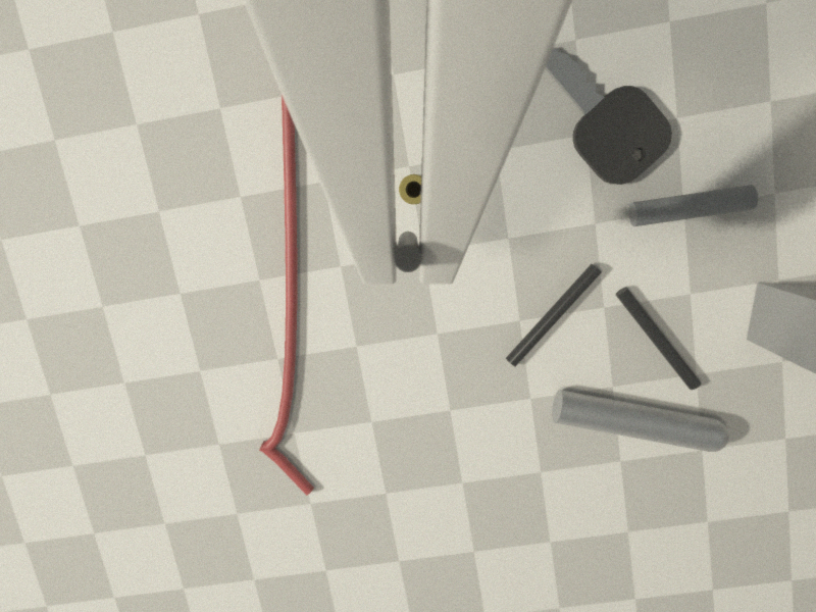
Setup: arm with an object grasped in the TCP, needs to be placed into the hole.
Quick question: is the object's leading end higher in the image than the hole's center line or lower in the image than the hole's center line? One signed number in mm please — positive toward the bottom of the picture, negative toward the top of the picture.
11.3
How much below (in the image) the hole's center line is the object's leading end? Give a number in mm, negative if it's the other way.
11.3
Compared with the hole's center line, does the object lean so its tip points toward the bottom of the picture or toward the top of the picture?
Down
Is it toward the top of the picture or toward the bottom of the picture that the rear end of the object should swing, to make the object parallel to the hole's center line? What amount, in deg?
Down, 1.7 degrees
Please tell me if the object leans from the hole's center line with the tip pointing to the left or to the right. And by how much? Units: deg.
Left, 2.4 degrees
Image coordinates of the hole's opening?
(413, 189)
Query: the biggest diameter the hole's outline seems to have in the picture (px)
17 px
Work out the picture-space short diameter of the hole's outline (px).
16 px
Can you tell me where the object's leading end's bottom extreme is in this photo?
(408, 250)
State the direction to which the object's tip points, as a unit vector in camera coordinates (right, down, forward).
[0.00, -0.18, 0.98]
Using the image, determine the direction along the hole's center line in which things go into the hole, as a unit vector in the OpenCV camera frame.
[0.04, -0.21, 0.98]
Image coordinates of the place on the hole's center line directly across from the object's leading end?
(408, 191)
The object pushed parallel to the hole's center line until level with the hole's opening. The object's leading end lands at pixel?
(413, 228)
